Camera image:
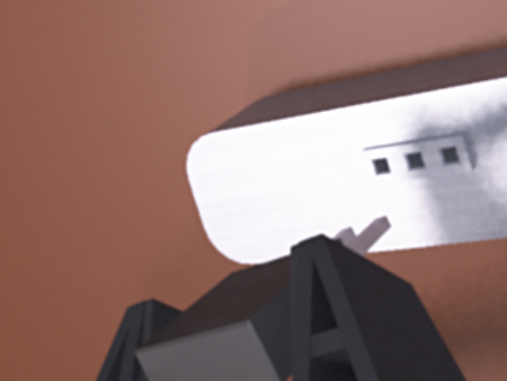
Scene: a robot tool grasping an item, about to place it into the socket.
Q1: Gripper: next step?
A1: Tilt the item's back end 8.2° right and 3.0° toward the top of the picture, pivoting on its tip. Roll it 12.9° clockwise, as seen from its back end. Shift the item 0.7 mm toward the bottom of the picture. Then slide it straight in.

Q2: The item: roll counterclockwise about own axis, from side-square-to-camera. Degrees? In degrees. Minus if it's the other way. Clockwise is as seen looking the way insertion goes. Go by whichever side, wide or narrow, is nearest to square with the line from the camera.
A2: -18.4
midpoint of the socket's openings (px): [414, 161]
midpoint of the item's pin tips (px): [349, 233]
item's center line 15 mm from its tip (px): [277, 299]
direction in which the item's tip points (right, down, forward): [0.56, -0.24, 0.79]
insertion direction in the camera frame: [0.44, -0.21, 0.87]
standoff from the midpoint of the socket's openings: 24.7 mm
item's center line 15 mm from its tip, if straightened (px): [296, 298]
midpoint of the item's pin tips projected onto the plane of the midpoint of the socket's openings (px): [413, 156]
